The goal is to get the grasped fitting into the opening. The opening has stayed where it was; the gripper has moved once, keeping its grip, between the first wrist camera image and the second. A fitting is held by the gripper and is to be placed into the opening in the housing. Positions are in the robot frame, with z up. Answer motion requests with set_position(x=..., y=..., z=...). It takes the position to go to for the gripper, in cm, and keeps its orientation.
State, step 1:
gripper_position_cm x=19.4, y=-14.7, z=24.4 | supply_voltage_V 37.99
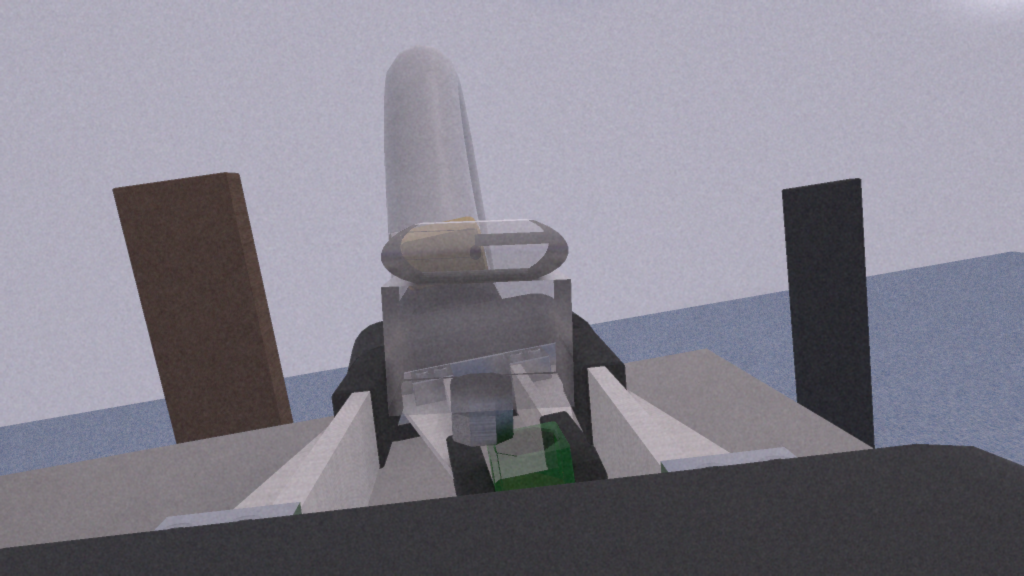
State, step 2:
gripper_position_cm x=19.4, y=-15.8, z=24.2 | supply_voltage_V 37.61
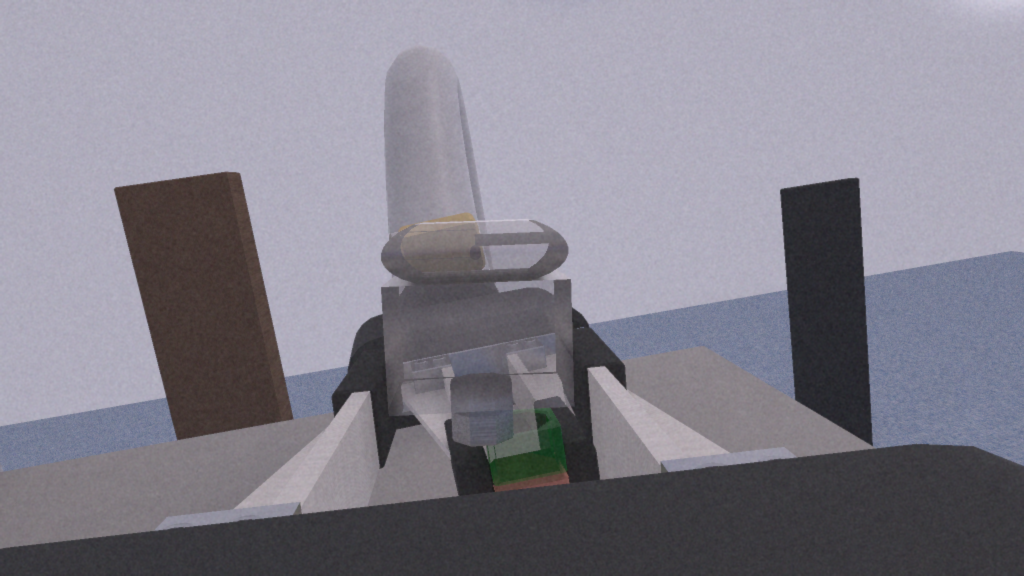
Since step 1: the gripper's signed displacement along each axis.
x=0.0, y=-1.1, z=-0.2
